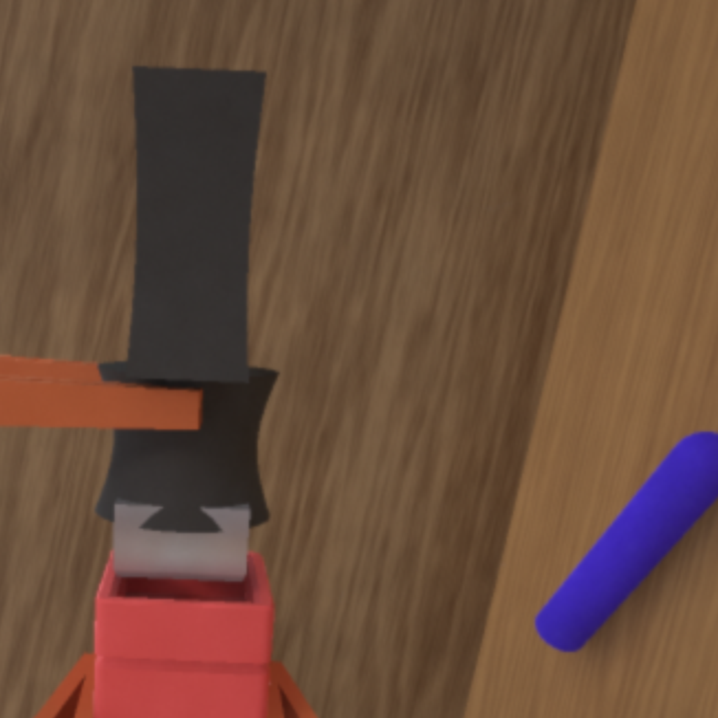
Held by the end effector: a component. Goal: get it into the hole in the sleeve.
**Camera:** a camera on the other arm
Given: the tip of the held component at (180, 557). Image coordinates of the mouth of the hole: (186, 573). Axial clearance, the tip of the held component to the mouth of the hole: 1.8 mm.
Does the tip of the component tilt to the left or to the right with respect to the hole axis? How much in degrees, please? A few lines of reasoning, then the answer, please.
Tip at (180, 557)
50 mm back along its center line: (196, 176)
If it were straight, that would be at (196, 176)
The difference has a component of 0.0 px to the left
At about 7.81 px/mm, that's 0.0 / 7.81 = 0.0 mm
Its rear end leans asin(0.0 / 50) = 0° that way
Answer: 0°
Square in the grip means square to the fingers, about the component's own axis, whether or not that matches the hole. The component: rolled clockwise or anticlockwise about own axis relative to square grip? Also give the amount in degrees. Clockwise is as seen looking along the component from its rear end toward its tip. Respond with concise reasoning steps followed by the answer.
Across its tip, its midline runs from (122, 555) to (238, 560)
Square in the fingers, that would run from (123, 553) to (238, 561)
So it's rolled about 6° anticlockwise
Answer: 6° anticlockwise
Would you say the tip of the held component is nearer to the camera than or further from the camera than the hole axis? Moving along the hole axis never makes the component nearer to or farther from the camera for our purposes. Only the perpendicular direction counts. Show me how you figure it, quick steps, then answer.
Tip at (180, 557), hole at (186, 573)
Gap along the axis ≈ 1.8 mm
Pushed straight in, it lands at (180, 569)
Its miss has a component of 3.5 px further from the camera
Scale that way ≈ 1.72 px/mm
Offset = 3.5 / 1.72 = 2.0 mm
Answer: Further
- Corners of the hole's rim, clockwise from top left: (127, 549), (247, 554), (255, 601), (114, 595)
